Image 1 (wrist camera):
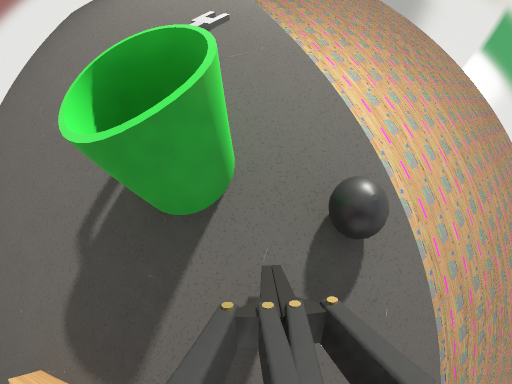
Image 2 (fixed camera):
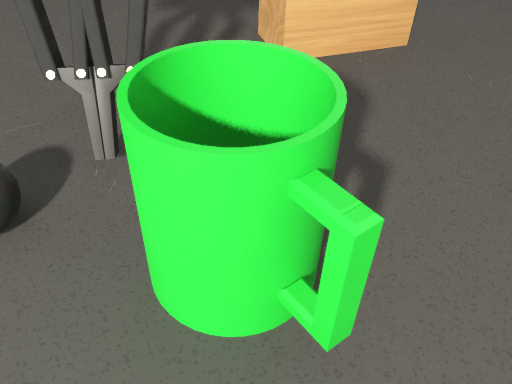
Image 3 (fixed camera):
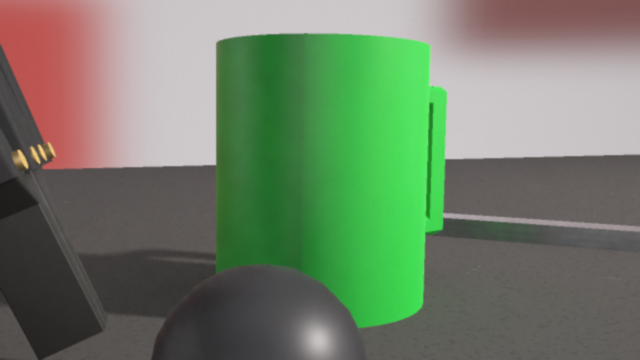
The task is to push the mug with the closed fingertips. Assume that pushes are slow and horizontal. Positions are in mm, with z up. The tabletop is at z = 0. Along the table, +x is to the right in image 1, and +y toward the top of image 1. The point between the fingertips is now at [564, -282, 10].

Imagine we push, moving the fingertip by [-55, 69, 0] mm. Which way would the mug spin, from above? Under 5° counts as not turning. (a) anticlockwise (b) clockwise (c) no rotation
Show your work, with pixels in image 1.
The push goes from [271, 278] to [190, 172].
In image 1, it goes mostly up.
The center of mass is at [163, 129]. Projected to the push's height, it's at [178, 153].
The push's line passes through the center of mass.
Pushing up, through the center of mass, slides it with almost no turn.
Answer: c
